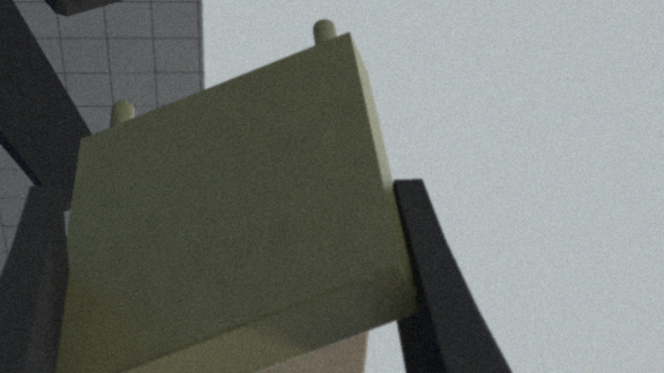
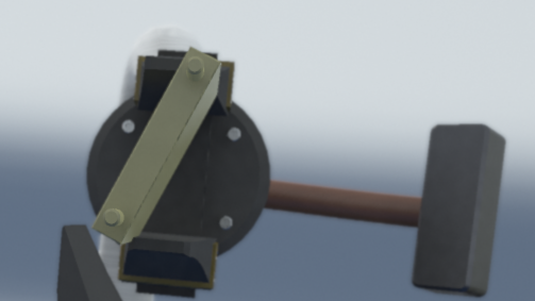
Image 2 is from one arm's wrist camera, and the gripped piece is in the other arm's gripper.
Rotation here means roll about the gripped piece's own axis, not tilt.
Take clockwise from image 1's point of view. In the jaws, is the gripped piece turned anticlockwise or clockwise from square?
Anticlockwise
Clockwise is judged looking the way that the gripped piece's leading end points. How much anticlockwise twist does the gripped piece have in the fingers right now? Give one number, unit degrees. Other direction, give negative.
23.6
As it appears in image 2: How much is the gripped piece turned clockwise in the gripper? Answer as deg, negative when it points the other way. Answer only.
23.6
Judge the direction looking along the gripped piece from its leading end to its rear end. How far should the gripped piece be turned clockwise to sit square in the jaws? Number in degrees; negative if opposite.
-23.6
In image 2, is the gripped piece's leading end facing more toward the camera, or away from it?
Toward
